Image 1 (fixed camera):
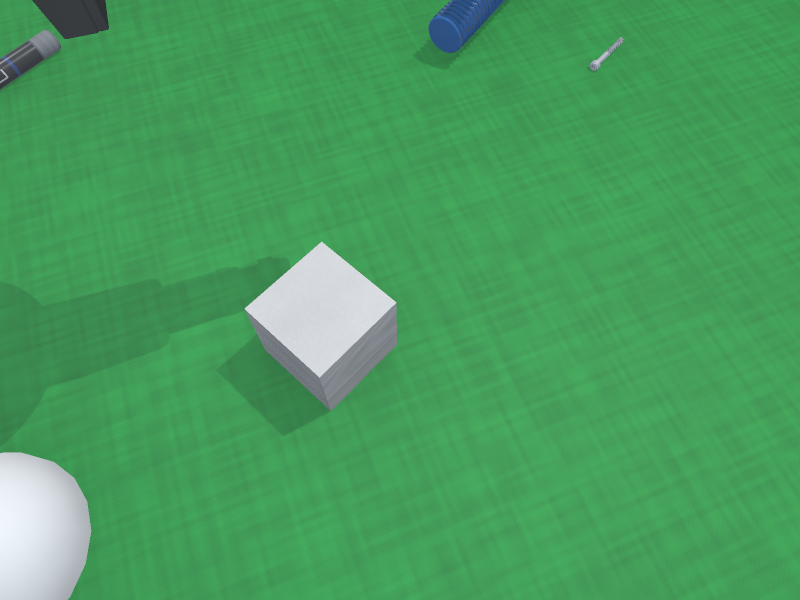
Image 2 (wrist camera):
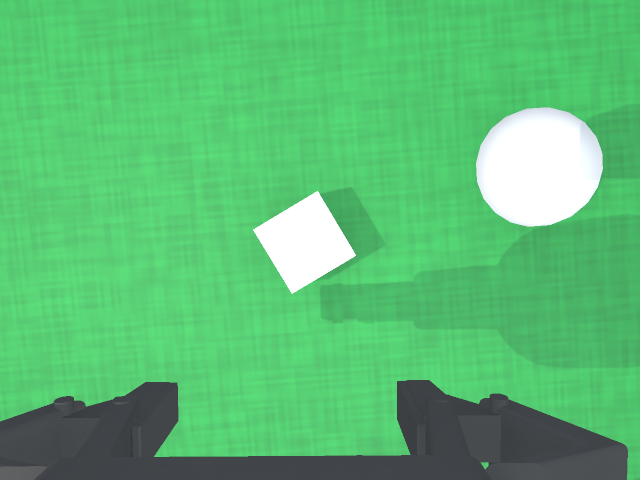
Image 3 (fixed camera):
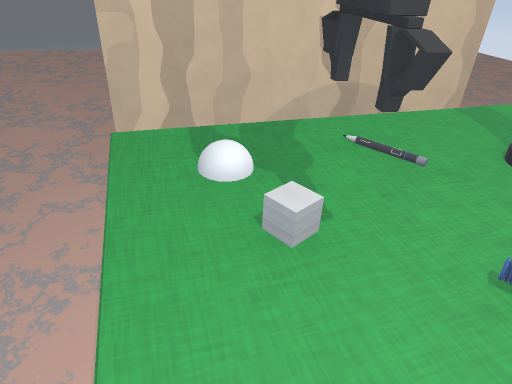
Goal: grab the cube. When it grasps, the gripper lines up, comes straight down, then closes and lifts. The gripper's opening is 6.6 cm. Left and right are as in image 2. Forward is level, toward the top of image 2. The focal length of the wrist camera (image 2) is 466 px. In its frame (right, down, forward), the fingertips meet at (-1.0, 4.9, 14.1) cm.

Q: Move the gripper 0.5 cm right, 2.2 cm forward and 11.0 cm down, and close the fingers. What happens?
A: It slips out as the fingers close.

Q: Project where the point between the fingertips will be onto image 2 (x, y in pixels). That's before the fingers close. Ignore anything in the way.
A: (310, 278)

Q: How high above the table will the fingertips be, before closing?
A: 1.5 cm
